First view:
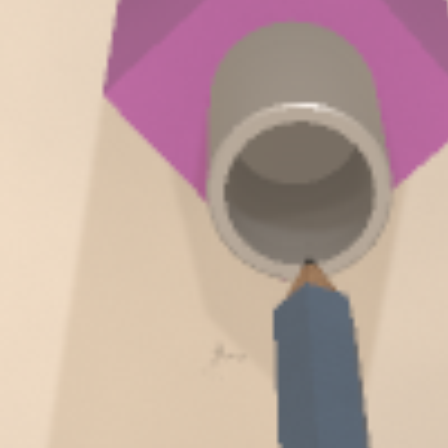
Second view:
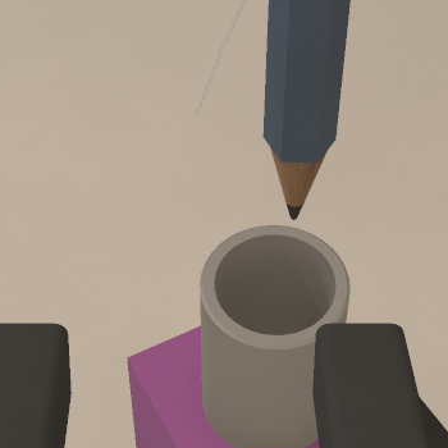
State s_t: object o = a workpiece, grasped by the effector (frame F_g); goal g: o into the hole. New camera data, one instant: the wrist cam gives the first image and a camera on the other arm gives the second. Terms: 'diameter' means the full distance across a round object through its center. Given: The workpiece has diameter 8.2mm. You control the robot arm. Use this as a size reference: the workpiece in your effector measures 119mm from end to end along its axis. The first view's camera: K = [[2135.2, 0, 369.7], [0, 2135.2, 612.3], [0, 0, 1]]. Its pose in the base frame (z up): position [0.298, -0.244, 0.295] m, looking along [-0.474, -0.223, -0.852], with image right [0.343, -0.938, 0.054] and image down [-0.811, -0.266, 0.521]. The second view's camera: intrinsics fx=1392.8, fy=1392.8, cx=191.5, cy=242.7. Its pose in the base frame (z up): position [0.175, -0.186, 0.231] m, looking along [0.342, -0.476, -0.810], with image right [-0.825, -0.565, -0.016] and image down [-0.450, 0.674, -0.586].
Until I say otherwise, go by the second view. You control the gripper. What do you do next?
It's lined up and straight, so guide it straight in.
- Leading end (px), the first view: (309, 261)
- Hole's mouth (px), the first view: (300, 194)
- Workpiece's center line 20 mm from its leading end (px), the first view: (316, 345)
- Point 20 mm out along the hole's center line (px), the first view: (305, 268)
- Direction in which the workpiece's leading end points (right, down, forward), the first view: [-0.06, -0.52, 0.85]
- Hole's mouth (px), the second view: (275, 283)
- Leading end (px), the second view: (293, 217)
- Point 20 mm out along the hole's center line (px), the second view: (280, 188)
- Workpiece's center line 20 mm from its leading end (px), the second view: (301, 107)
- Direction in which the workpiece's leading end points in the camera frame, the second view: [0.02, 0.59, 0.81]
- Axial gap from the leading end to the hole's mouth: 14.1 mm
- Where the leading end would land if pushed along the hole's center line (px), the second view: (289, 282)
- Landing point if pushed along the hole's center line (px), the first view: (305, 210)
